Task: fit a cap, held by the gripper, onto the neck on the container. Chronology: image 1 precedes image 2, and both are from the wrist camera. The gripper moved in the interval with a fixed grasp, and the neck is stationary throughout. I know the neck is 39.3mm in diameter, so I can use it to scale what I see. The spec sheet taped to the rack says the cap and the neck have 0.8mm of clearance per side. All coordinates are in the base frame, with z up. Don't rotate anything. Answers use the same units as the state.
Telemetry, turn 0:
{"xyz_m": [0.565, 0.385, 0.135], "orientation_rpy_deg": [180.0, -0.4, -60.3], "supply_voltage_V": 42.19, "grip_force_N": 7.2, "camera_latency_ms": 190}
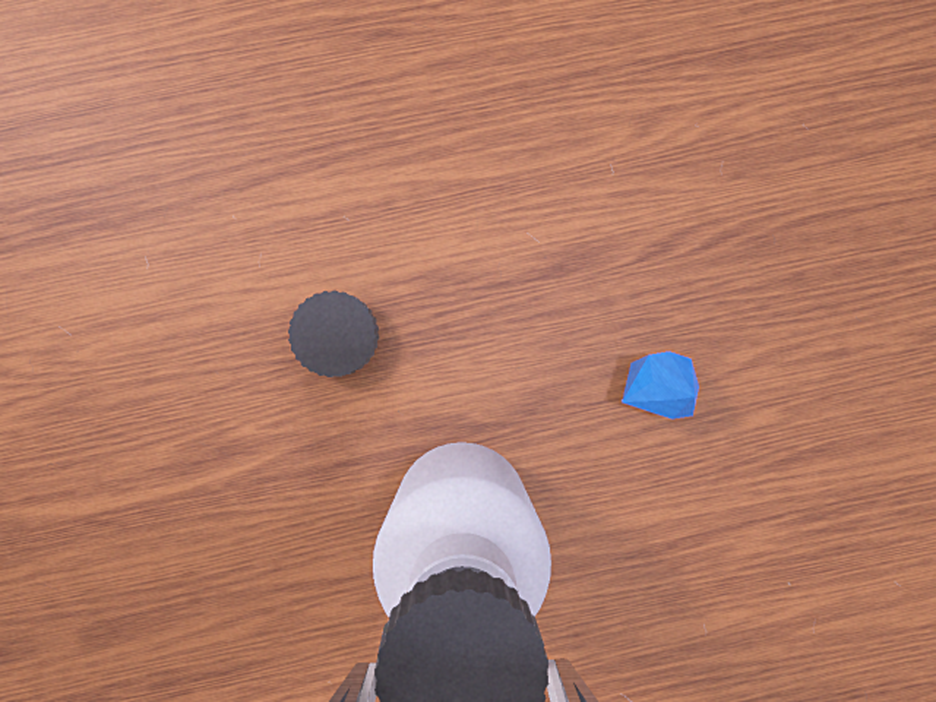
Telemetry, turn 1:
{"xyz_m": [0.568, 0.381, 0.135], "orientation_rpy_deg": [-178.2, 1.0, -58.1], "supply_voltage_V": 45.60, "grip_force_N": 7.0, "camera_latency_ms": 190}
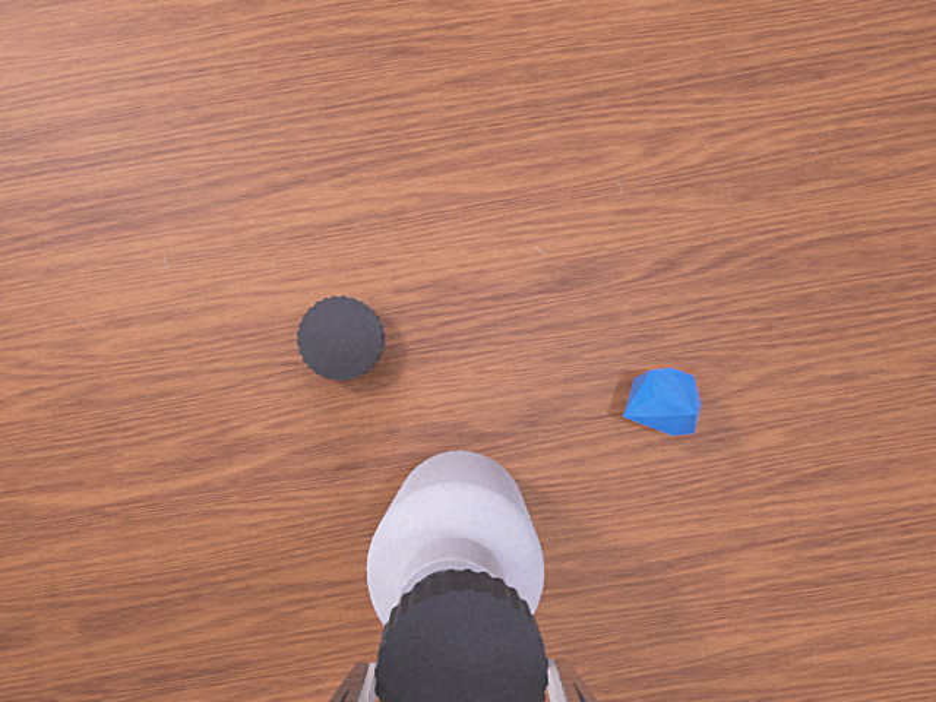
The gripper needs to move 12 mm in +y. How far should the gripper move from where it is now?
[0.000, 0.012, 0.000]
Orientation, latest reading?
[-178.2, 1.0, -58.1]
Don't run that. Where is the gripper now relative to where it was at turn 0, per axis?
[0.003, -0.004, 0.000]
